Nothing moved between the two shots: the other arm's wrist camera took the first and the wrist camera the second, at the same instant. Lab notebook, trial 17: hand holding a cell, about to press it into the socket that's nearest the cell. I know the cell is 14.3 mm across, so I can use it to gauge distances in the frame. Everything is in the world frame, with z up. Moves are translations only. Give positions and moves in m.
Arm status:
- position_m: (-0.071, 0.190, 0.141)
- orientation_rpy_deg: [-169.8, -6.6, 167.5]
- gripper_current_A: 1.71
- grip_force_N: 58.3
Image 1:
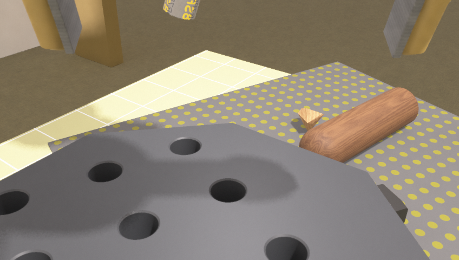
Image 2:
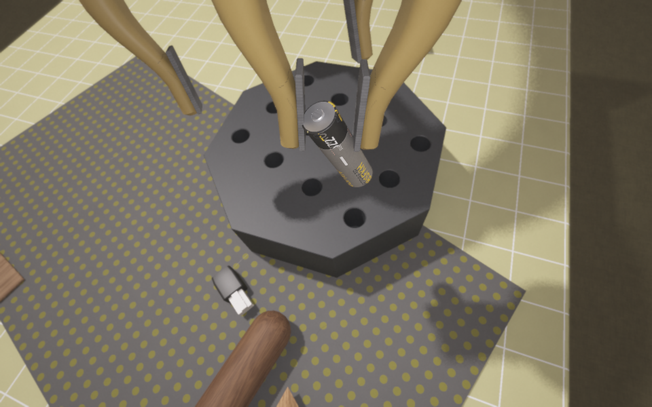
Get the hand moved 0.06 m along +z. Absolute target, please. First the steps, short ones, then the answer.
Now at (-0.071, 0.190, 0.141)
Move by (0.000, 0.000, 0.060)
x: -0.071 + 0.000 = -0.071
y: 0.190 + 0.000 = 0.190
z: 0.141 + 0.060 = 0.201
Answer: (-0.071, 0.190, 0.201)
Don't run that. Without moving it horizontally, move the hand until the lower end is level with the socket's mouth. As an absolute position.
(-0.071, 0.190, 0.077)
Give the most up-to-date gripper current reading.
1.71 A
